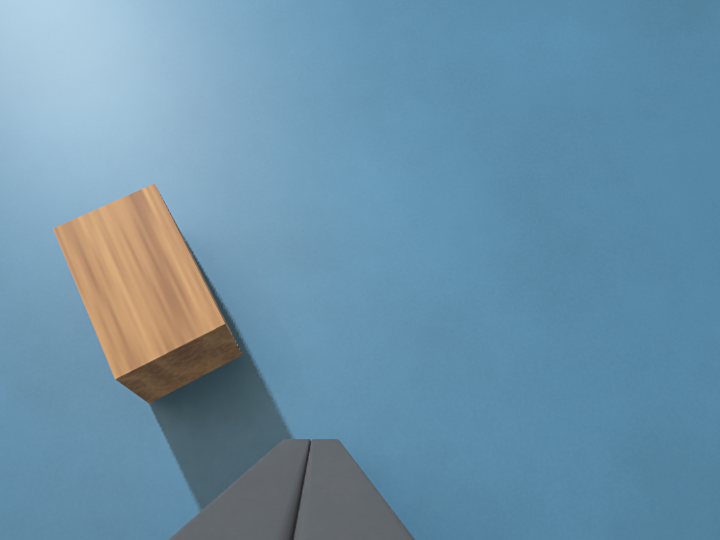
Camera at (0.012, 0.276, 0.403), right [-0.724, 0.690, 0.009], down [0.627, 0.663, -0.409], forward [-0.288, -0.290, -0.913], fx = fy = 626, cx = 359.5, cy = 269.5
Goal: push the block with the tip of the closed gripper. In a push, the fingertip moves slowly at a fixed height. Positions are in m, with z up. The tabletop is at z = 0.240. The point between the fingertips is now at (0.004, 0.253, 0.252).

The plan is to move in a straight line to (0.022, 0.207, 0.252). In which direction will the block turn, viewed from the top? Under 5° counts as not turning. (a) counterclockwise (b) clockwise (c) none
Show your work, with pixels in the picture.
The push goes from (311, 446) to (133, 358).
In the picture, it goes mostly left.
The center of mass is at (151, 294).
The push's line passes below the center of mass.
Pushing left, below the center of mass, turns it clockwise.
Answer: b

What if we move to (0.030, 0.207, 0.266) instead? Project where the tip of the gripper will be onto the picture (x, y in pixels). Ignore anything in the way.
(83, 366)
